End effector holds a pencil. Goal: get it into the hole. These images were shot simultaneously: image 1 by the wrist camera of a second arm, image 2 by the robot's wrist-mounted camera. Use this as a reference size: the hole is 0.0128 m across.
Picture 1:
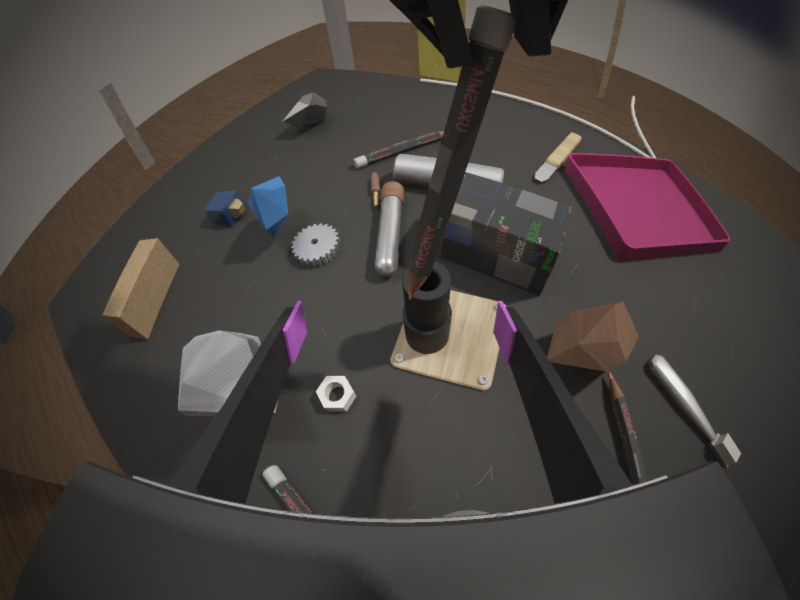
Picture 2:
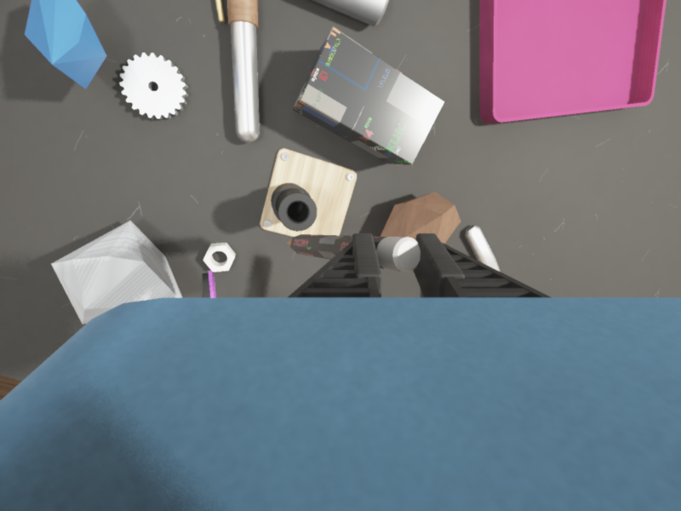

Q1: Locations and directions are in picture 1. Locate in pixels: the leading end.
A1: (410, 298)

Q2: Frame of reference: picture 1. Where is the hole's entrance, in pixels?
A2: (426, 279)

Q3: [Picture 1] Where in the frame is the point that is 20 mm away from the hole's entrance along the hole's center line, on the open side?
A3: (426, 252)

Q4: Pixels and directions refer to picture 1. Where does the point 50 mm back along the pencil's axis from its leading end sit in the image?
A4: (440, 199)

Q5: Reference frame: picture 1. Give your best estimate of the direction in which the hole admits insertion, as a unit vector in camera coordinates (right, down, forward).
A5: [0.08, 0.52, 0.85]

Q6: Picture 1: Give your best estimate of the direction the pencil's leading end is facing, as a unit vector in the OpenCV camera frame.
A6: [-0.18, 0.65, 0.74]

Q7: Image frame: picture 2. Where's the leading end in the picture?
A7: (288, 242)

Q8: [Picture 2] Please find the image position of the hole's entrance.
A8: (298, 212)

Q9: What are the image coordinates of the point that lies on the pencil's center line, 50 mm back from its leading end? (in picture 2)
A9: (323, 246)

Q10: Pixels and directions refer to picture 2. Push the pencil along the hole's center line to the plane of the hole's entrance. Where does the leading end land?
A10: (286, 239)

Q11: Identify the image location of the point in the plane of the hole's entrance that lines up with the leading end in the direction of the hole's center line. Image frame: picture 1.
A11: (411, 309)

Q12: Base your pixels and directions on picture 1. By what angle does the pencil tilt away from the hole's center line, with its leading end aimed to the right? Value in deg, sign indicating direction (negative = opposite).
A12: -15

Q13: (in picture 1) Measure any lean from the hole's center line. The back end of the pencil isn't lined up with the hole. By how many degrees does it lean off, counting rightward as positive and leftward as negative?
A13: +15°

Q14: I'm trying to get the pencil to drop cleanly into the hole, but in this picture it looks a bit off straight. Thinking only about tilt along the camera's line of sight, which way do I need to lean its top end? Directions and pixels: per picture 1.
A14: Toward the camera

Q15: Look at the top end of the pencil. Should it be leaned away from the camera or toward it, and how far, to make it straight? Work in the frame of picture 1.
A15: Toward the camera, 10 degrees

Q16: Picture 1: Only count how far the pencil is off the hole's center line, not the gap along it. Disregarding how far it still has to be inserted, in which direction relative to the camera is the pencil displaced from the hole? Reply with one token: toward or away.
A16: toward

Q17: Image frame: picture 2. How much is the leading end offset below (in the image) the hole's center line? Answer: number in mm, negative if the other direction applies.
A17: 16

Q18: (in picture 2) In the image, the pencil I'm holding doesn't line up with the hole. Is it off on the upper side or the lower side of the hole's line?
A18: lower
